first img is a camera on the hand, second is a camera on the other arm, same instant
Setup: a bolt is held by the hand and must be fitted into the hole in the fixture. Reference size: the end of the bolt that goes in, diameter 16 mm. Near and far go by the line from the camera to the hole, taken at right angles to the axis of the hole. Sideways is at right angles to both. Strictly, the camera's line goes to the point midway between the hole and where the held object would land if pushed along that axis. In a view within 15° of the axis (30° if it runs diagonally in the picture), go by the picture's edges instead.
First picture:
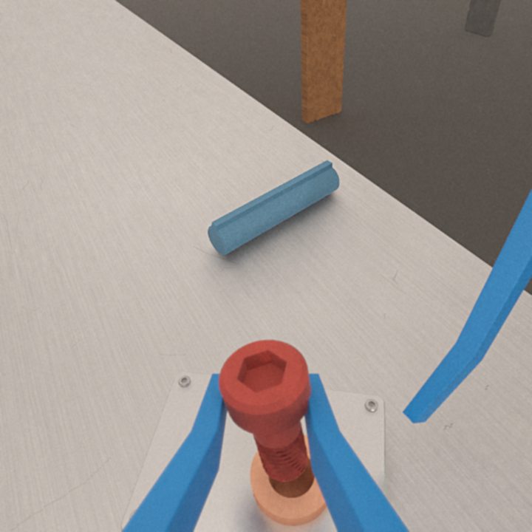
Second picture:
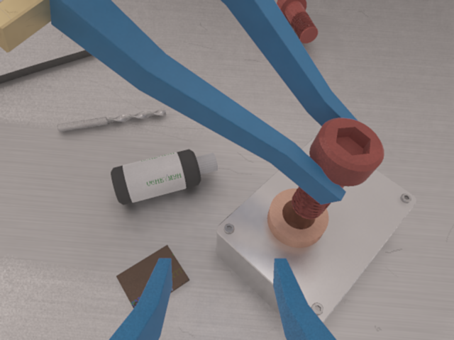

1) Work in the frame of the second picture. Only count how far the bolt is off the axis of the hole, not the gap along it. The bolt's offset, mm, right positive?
2 mm
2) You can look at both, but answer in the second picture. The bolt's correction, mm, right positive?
-2 mm
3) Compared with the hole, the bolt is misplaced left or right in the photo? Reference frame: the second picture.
Right
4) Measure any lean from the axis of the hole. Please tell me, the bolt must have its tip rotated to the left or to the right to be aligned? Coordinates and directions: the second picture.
To the right.
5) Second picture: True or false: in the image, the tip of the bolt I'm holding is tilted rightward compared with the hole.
False
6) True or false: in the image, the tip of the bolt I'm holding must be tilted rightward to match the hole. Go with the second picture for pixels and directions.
True
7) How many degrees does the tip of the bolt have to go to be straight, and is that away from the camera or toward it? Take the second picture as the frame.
4°, away from the camera
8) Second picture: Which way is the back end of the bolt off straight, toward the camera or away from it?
Away from the camera, by 4°.
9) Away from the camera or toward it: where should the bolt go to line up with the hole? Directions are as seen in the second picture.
Toward it
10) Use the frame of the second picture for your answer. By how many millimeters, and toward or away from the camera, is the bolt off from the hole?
2 mm away from the camera.
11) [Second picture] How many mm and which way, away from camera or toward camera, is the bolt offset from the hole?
2 mm away from the camera.
